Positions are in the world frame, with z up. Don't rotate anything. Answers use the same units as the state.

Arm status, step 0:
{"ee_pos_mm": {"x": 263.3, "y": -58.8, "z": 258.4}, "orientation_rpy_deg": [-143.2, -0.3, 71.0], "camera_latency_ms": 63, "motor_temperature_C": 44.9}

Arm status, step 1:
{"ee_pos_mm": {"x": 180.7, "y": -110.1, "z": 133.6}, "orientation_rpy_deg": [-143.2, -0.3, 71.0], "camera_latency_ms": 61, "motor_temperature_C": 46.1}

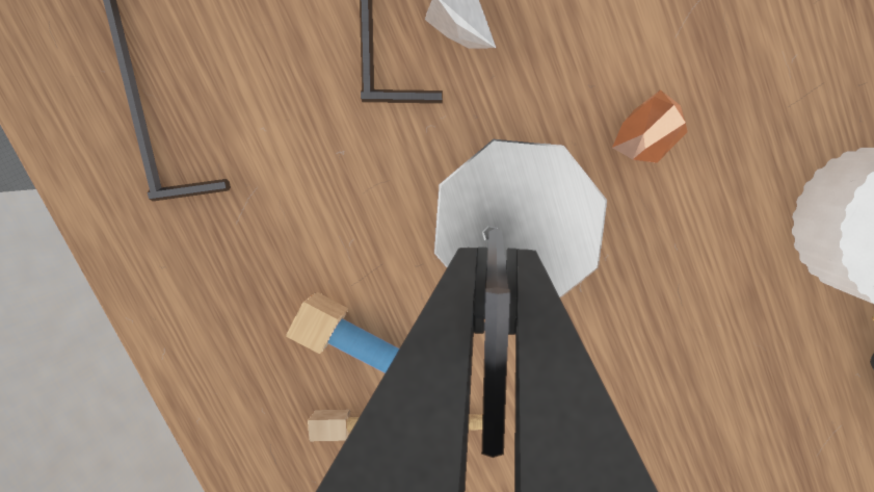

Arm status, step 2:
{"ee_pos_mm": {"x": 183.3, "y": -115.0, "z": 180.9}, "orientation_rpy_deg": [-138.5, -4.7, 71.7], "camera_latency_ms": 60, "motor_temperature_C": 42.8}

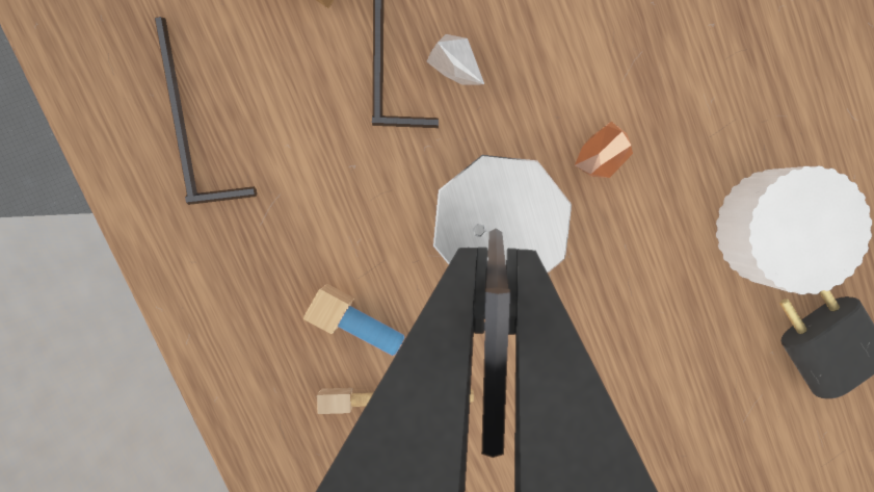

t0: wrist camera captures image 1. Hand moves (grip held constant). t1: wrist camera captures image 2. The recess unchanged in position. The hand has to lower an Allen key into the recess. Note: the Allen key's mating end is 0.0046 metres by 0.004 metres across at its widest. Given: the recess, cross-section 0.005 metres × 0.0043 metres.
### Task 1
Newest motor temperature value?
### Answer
42.8 C
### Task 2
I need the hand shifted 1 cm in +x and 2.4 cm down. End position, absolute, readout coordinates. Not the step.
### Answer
{"x": 193.3, "y": -115.0, "z": 156.9}
